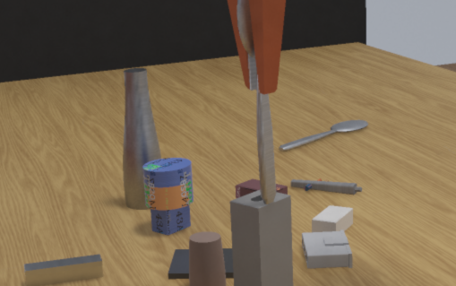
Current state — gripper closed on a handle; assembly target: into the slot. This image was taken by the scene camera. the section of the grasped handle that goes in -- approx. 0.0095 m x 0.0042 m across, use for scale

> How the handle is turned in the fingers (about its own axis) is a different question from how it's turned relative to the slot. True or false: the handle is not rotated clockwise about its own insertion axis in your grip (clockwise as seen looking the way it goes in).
True
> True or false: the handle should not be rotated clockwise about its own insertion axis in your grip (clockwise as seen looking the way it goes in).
False
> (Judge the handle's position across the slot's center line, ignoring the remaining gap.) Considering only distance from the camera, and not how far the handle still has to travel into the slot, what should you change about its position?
Move it farther from the camera
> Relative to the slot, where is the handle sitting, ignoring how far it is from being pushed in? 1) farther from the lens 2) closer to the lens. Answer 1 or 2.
2
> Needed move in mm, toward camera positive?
-8.5 mm
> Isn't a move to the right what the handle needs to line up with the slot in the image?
No
